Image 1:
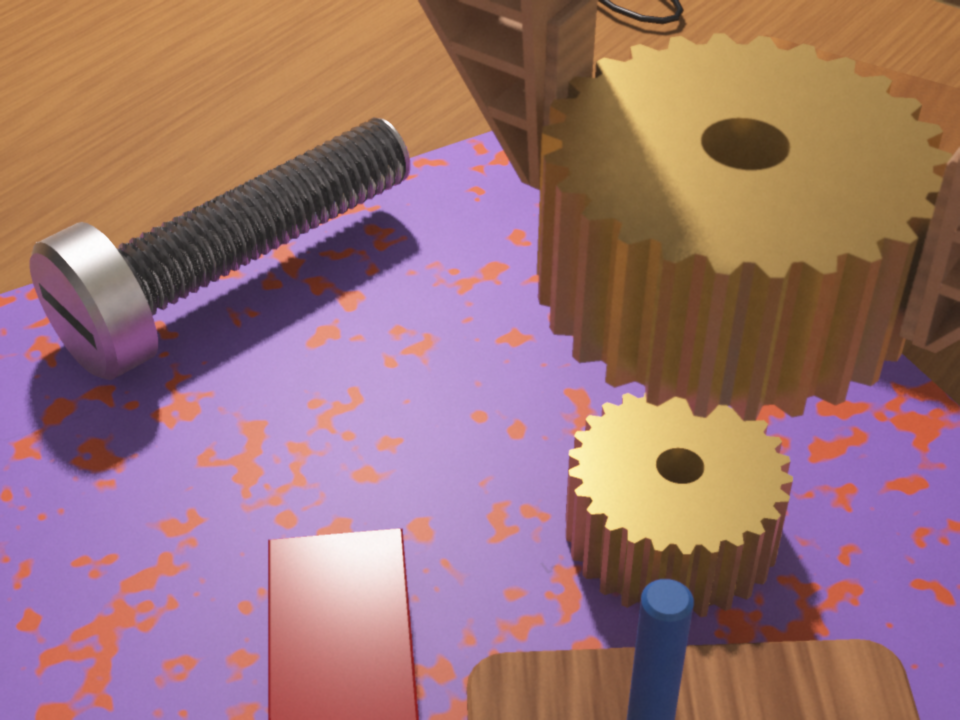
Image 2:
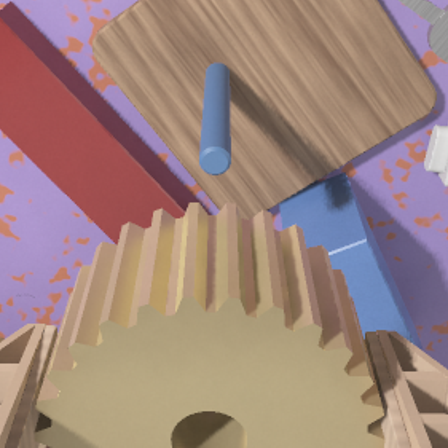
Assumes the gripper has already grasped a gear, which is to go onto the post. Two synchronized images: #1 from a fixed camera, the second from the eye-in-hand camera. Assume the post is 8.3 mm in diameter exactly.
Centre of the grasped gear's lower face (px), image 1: (722, 285)
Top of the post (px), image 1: (667, 597)
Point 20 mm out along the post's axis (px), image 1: (679, 516)
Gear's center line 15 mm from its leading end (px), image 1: (737, 193)
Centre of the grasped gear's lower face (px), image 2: (210, 326)
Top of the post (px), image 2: (215, 162)
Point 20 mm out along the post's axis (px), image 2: (213, 204)
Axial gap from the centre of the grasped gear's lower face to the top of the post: 64 mm
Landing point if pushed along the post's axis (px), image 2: (215, 151)
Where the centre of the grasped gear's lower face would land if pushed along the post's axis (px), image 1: (678, 584)

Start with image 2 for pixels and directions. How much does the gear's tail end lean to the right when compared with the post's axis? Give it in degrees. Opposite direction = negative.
+0.5

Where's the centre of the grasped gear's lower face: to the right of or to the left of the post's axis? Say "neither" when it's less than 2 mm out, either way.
neither

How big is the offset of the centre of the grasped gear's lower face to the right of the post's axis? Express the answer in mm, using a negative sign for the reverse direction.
0

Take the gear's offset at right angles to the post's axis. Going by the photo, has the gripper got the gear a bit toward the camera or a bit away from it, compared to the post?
A bit toward the camera, 3 mm.

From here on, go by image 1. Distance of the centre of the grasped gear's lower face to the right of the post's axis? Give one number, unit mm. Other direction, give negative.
+1
